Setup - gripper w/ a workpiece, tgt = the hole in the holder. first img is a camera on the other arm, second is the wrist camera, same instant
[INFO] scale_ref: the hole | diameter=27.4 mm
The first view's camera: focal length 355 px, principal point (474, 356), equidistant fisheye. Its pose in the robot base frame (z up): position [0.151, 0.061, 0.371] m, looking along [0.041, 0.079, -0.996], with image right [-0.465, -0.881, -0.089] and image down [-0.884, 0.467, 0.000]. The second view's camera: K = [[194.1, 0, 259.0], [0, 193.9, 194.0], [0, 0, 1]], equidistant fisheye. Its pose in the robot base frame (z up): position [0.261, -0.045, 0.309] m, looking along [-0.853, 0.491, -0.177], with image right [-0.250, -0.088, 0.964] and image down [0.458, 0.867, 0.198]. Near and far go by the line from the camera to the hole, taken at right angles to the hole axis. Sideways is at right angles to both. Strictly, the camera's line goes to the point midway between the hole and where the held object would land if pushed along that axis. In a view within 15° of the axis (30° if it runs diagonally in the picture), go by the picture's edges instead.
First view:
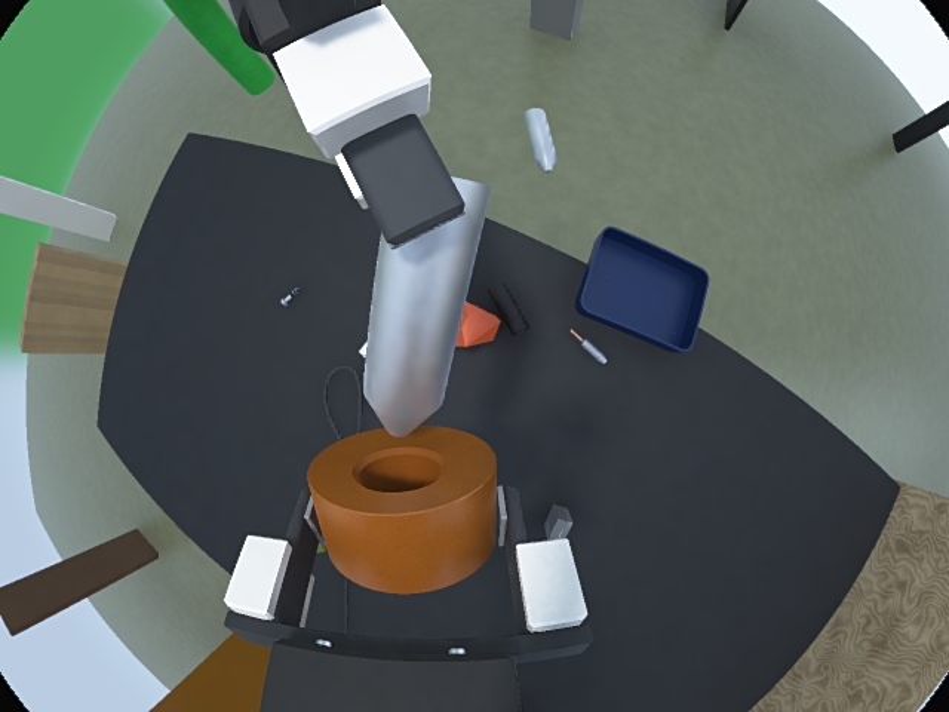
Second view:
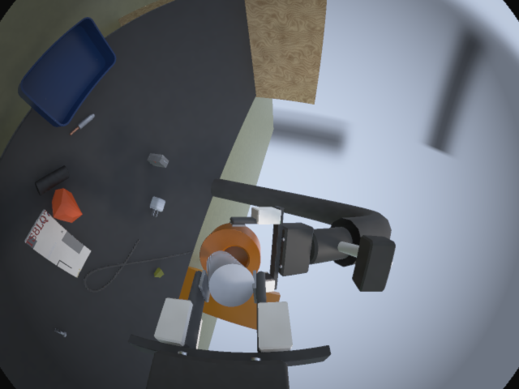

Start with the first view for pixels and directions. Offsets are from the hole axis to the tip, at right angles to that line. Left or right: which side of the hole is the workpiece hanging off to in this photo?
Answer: right
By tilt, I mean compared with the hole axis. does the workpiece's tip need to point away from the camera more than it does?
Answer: no
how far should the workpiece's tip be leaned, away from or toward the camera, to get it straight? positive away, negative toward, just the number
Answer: -19°
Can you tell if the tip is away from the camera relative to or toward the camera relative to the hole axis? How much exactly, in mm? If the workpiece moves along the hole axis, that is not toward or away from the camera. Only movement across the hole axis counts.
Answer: Away, 15 mm
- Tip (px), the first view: (398, 429)
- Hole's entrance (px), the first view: (399, 467)
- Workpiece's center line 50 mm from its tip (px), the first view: (419, 294)
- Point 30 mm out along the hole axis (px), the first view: (389, 378)
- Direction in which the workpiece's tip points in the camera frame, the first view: [-0.22, 0.88, 0.43]
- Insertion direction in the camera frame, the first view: [0.03, 0.98, 0.18]
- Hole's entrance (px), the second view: (234, 259)
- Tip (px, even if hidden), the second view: (219, 262)
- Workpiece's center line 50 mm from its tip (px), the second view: (225, 273)
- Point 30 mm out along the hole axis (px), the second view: (230, 271)
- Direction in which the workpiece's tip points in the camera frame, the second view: [-0.29, 0.17, 0.94]
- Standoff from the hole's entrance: 8 mm
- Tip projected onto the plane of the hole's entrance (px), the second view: (220, 259)
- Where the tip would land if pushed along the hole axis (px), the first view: (400, 448)
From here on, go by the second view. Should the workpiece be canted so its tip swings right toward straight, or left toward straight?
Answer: Right
